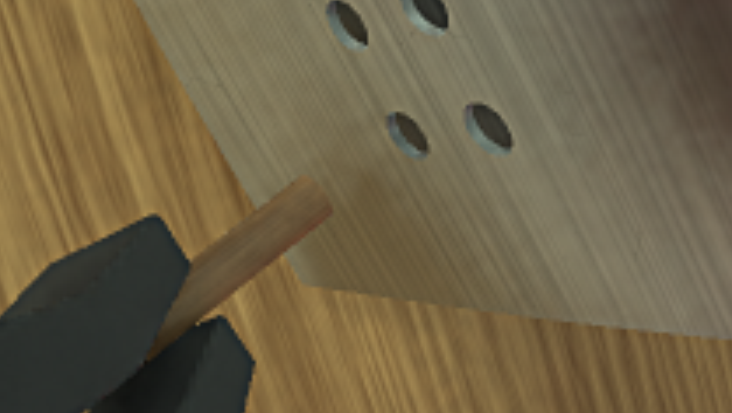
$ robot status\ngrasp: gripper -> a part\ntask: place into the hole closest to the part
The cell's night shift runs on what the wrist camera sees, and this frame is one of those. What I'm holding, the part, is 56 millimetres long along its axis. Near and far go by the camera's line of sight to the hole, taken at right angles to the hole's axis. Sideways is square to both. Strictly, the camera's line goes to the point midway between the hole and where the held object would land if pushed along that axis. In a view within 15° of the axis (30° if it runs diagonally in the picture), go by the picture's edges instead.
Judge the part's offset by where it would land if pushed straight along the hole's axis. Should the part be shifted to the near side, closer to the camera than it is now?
Yes
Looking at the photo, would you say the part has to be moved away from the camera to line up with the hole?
No
